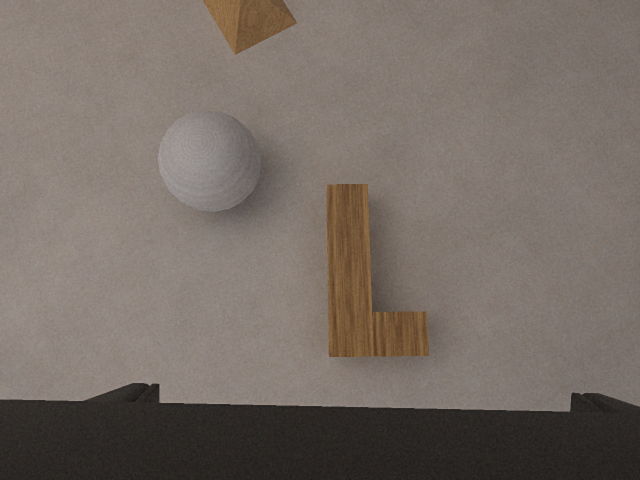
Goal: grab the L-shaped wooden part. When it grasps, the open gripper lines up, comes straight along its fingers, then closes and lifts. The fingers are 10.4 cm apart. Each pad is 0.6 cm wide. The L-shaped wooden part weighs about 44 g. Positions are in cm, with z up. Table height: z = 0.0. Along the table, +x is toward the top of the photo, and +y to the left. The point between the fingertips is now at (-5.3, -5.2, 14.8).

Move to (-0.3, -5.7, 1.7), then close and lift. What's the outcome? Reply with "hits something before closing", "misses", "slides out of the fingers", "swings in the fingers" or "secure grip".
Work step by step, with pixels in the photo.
Open fingertips: (258, 263) and (438, 266)
Their height above the table: 1.7 cm
Way in: clear.
The fingers overlap it by 0.8 cm from their tips.
Width at the pads: 2.3 cm
Once gripped, the pads press on it head-on.
Weight: about 44 g
Center of mass: (359, 284)
The pads can hold that.
Answer: secure grip
